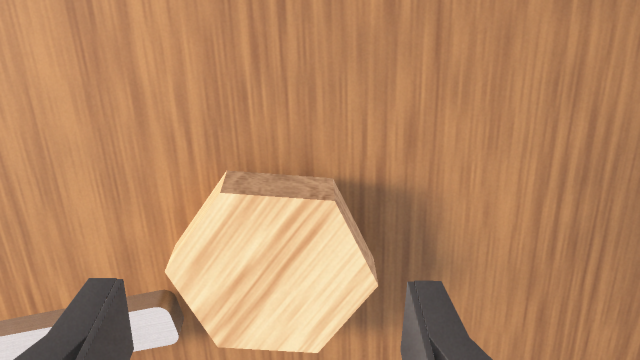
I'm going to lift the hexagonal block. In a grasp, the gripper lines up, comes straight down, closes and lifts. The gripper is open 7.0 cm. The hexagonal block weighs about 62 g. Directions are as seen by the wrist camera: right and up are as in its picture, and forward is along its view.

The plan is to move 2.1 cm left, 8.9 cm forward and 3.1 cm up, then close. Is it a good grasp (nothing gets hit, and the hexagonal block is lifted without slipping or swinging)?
No

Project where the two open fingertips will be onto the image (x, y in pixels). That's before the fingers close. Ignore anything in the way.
(149, 186) and (320, 188)

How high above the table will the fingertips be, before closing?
0.6 cm
